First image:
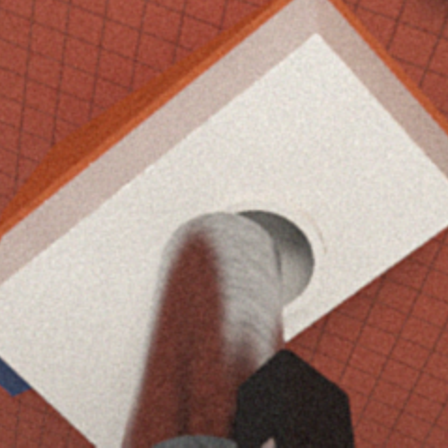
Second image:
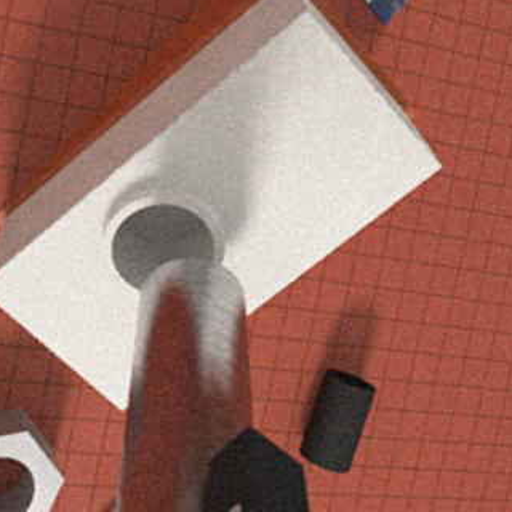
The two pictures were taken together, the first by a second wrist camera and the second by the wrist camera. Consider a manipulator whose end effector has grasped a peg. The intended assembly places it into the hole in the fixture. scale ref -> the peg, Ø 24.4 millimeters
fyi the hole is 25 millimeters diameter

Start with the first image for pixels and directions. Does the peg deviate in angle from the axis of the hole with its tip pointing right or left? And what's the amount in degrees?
left, 1 degree

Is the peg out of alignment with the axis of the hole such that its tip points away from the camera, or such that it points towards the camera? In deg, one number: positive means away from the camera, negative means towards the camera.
+5

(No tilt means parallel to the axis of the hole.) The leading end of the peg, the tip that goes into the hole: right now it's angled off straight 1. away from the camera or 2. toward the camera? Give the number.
1

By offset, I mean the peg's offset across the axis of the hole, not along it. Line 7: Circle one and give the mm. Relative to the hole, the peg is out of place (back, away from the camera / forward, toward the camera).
Forward, toward the camera, 5.6 mm

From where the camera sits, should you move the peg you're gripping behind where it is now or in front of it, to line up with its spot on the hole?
Behind
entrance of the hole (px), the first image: (256,262)
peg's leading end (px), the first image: (220,268)
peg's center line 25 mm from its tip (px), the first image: (214,334)
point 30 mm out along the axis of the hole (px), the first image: (250,348)
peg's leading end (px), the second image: (192,302)
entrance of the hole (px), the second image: (163,251)
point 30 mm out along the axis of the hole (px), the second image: (160,322)
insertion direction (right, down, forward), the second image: [-0.05, -0.37, 0.93]
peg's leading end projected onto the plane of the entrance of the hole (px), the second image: (191,272)
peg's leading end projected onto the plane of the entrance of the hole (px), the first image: (224,235)
